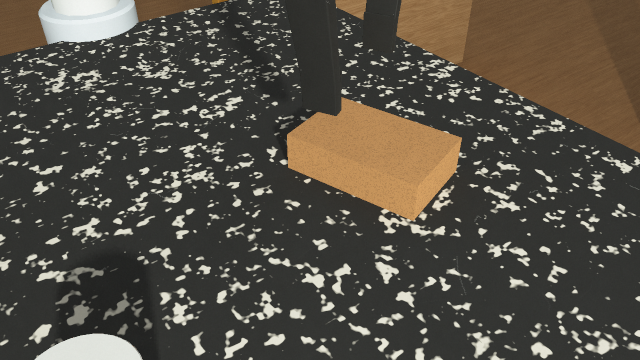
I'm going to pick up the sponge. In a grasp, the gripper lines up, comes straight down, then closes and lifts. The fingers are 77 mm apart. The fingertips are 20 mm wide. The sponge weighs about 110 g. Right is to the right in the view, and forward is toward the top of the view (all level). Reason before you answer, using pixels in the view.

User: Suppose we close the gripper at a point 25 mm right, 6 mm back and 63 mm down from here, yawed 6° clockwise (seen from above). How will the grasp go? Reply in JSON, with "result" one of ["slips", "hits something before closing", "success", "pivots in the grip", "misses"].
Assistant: Open fingertips: (360, 200) and (413, 139)
Their height above the table: 6 mm
Way in: clear.
The fingers overlap it by 20 mm from their tips.
Width at the pads: 60 mm
Once gripped, the pads press on it head-on.
Weight: about 110 g
Center of mass: (372, 153), 12 mm horizontally from the middle of where it's gripped
The pads can hold that.
Answer: {"result": "success"}
